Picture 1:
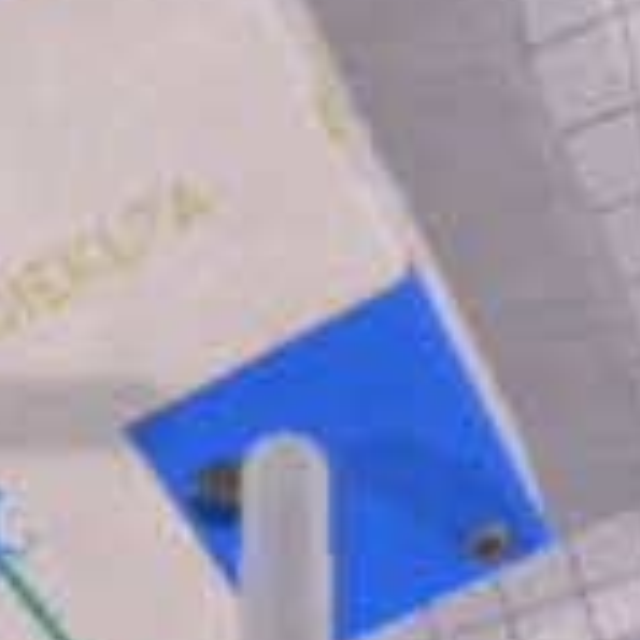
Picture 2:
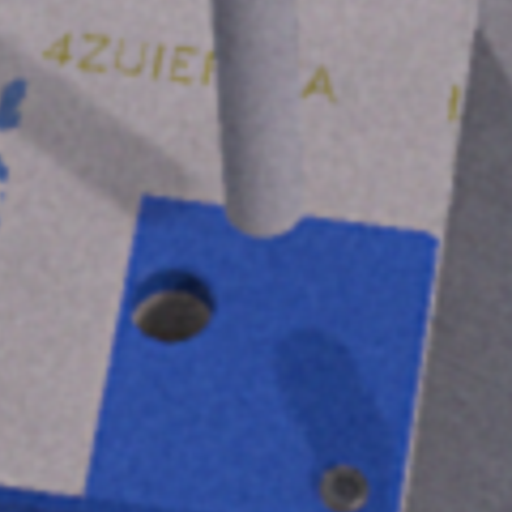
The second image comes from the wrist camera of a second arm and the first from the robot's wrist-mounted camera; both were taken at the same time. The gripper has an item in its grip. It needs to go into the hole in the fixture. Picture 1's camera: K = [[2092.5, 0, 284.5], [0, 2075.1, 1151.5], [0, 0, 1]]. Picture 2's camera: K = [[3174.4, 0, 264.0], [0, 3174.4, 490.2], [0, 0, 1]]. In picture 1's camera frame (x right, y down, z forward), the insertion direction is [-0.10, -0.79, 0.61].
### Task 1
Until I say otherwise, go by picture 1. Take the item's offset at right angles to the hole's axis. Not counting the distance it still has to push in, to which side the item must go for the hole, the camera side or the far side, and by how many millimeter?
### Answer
To the far side, 9.1 mm.

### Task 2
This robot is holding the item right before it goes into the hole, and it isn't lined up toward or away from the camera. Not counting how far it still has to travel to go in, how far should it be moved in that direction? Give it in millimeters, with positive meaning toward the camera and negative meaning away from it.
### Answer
-9.1 mm

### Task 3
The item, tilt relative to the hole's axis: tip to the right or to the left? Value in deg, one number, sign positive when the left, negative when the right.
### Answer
-5

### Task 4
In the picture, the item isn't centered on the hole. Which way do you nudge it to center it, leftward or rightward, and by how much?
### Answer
Leftward, 5.6 mm

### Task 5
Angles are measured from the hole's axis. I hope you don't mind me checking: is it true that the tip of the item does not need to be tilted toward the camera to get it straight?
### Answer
No

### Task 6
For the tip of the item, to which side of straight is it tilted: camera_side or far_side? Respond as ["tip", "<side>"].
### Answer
["tip", "far_side"]
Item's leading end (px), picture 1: x=285, y=471
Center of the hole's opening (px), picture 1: x=228, y=497
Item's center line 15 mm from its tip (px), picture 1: x=285, y=559
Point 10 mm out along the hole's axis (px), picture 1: x=237, y=558
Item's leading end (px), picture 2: x=264, y=205
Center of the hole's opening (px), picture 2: x=171, y=303
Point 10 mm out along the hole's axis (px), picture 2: x=168, y=253
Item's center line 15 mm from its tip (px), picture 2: x=259, y=106
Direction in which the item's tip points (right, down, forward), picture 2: [0.03, 0.54, 0.84]
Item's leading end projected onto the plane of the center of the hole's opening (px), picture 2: x=264, y=258
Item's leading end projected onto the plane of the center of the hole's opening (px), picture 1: x=274, y=407
